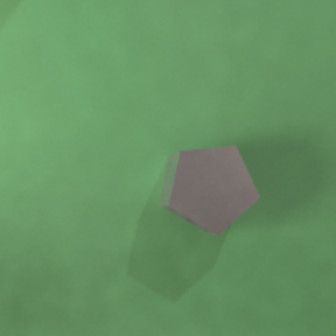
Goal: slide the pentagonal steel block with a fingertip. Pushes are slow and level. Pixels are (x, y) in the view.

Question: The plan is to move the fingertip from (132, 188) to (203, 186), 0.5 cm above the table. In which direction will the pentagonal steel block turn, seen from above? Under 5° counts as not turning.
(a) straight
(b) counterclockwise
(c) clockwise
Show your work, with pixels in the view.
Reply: In the view, it goes mostly right.
The center of mass is at (205, 187).
The push's line passes through the center of mass.
Pushing right, through the center of mass, slides it with almost no turn.
Answer: a
